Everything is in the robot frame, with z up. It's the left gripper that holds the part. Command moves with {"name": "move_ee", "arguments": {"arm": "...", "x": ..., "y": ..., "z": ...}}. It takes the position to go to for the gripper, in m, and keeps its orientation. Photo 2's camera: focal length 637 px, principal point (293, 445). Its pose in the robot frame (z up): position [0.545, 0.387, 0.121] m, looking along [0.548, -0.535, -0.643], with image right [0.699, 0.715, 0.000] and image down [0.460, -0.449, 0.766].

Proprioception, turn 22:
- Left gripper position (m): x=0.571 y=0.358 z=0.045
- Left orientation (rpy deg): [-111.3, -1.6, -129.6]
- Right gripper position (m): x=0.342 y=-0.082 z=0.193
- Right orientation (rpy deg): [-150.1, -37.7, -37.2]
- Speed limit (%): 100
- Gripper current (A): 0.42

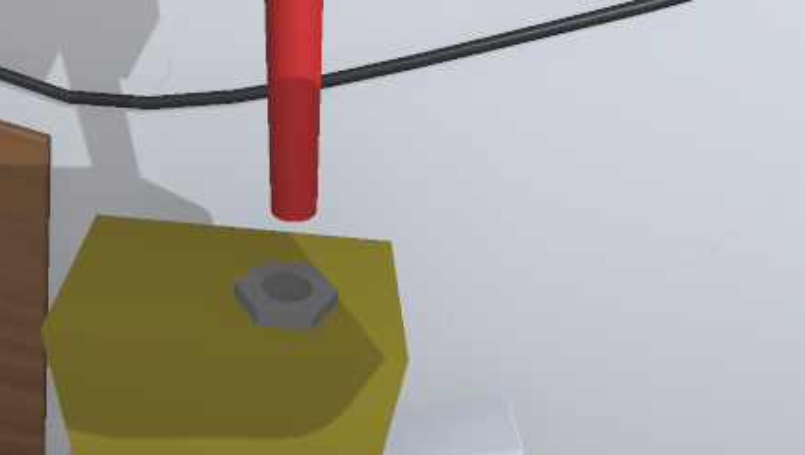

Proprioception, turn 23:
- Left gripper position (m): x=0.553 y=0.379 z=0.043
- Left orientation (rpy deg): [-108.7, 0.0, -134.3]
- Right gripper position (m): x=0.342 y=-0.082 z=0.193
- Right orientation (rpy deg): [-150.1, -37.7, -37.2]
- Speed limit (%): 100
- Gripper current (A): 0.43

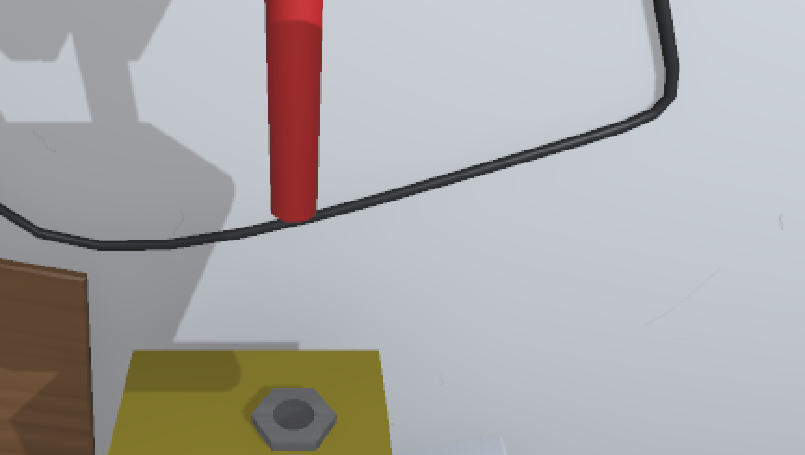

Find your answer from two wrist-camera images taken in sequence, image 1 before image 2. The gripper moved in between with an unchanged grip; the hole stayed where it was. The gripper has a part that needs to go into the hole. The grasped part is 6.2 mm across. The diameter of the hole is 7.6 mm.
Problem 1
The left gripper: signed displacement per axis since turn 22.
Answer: x=-0.018 y=0.021 z=-0.002
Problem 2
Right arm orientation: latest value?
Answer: [-150.1, -37.7, -37.2]
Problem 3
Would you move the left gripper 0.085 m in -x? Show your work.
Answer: Now at x=0.553 y=0.379 z=0.043
Move by x=-0.085 y=0.000 z=0.000
x: 0.553 - 0.085 = 0.468
y: 0.379 + 0.000 = 0.379
z: 0.043 + 0.000 = 0.043
So: {"name": "move_ee", "arguments": {"arm": "left", "x": 0.468, "y": 0.379, "z": 0.043}}
